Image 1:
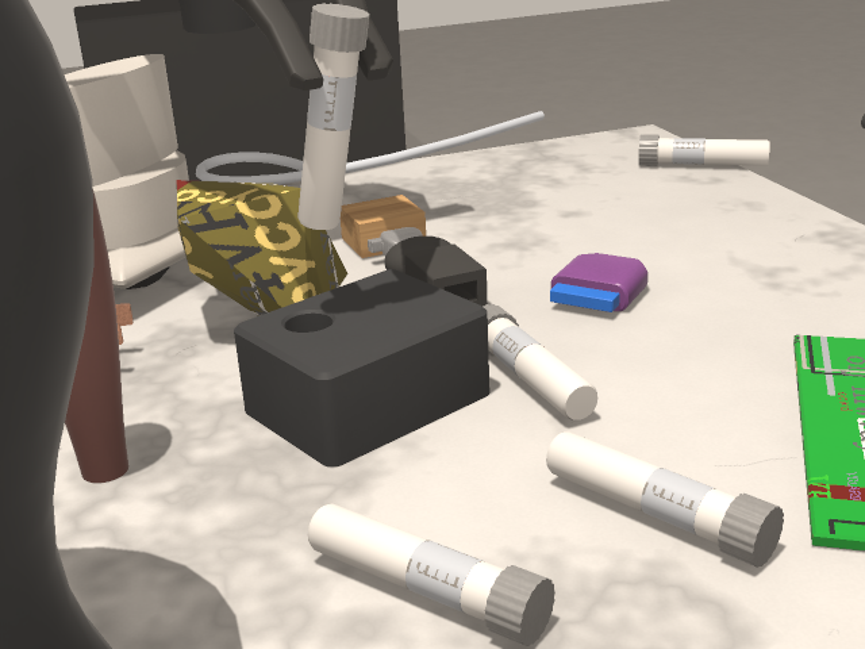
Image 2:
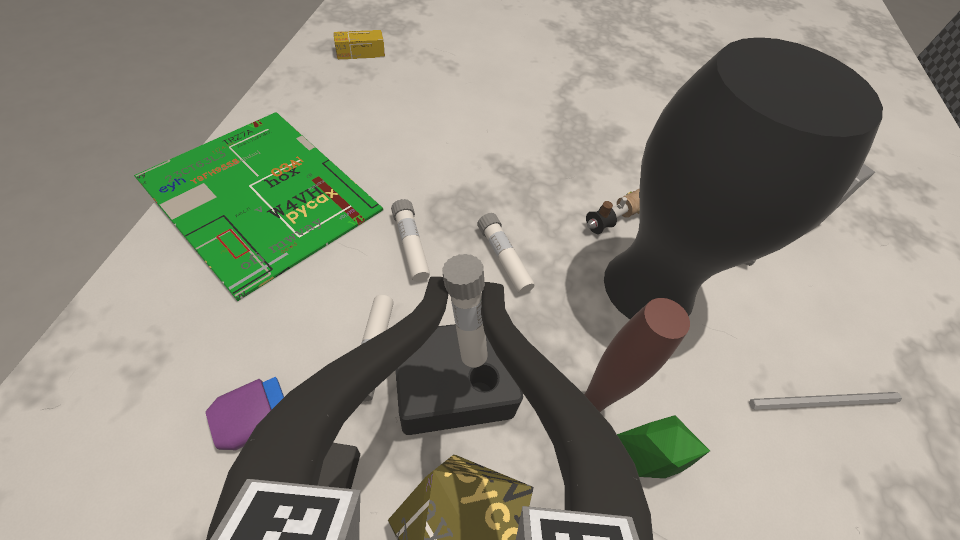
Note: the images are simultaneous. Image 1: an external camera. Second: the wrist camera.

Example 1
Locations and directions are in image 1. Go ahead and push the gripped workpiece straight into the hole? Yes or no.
No. Swing the gripped workpiece's tail end 11 degrees left and 4 degrees to the far side, pivoting on its tip. Shift the gripped workpiece 5.1 mm left and 3.6 mm to the near side. Then slide it straight in.
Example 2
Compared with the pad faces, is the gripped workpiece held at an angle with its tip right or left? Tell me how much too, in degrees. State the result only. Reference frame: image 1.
Left, 9 degrees
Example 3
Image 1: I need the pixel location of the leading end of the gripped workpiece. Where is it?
[318, 222]
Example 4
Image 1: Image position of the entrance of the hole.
[308, 320]
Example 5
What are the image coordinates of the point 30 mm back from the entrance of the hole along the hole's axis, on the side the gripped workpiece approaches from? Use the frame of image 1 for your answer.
[296, 208]
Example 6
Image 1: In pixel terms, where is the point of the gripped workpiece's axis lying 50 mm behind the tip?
[340, 19]
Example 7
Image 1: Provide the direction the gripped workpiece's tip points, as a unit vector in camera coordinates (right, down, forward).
[-0.14, 0.87, 0.47]
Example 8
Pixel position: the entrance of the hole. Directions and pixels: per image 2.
[484, 377]
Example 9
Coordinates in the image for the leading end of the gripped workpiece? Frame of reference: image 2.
[474, 356]
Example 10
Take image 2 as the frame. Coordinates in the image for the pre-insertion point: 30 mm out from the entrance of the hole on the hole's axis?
[491, 348]
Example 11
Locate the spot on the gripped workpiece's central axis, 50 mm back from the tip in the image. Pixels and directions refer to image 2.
[463, 273]
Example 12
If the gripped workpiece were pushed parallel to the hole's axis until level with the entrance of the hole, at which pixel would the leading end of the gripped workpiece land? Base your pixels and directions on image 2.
[470, 379]
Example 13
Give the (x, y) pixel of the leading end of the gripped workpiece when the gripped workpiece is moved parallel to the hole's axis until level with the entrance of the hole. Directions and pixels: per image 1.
[327, 312]
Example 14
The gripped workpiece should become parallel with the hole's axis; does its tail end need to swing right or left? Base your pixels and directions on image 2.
Right
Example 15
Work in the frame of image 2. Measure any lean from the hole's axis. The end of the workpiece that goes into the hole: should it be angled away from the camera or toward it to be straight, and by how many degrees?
Away from the camera, 6°
